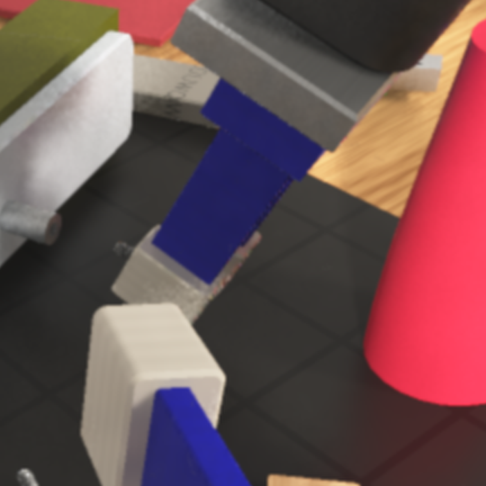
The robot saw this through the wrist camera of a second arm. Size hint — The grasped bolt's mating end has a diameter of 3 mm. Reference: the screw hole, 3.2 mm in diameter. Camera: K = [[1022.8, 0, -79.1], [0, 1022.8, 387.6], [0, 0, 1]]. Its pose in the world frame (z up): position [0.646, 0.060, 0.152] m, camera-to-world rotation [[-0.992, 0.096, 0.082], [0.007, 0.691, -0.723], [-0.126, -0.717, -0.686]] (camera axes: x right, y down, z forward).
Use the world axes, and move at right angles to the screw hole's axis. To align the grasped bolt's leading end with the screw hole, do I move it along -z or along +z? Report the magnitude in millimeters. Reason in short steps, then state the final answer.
Move toward the bottom of the picture ≈ 0.1 mm, along [0.39, 0.52, -0.76]
Move to the far side ≈ 0.0 mm, along [-0.46, -0.61, -0.64]
z: 0.1 × -0.76 + 0.0 × -0.64 = -0.1 mm
=> 0.1 mm -z
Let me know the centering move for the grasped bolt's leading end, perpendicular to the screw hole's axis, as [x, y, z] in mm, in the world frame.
[0.0, 0.0, -0.1]
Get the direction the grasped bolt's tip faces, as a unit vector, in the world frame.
[0.74, -0.67, 0.03]
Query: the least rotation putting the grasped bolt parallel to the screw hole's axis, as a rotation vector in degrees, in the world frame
[1, 1, 5]
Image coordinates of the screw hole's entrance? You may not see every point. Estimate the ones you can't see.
(53, 229)
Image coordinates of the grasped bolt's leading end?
(117, 248)
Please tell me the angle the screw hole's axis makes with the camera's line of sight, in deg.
64
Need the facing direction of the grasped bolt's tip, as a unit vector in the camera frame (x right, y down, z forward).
[-0.74, -0.41, 0.52]
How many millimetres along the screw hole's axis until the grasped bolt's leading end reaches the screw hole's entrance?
16.0 mm
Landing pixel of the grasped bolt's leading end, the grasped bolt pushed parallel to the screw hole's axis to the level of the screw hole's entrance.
(53, 228)
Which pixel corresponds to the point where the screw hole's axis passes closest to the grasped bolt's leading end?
(117, 248)
